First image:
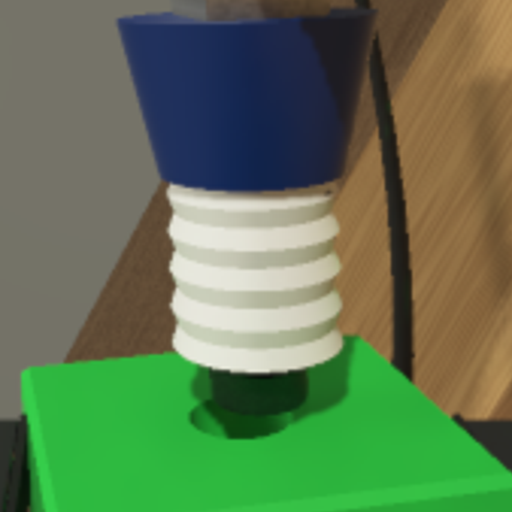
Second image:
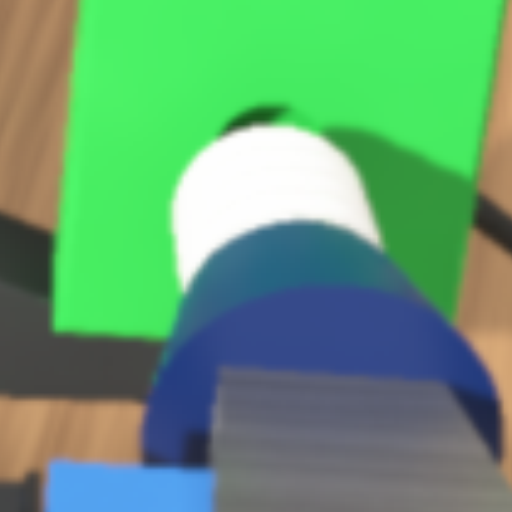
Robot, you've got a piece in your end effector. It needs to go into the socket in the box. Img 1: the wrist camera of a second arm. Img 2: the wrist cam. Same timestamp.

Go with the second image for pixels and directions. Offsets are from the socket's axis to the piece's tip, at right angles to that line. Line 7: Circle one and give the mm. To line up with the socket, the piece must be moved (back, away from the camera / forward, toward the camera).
Forward, toward the camera, 2 mm

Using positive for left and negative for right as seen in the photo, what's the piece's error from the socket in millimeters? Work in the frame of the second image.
+1 mm

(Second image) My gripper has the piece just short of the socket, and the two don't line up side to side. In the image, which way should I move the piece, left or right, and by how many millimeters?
Right, 1 mm

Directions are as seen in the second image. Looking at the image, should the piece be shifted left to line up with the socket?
No
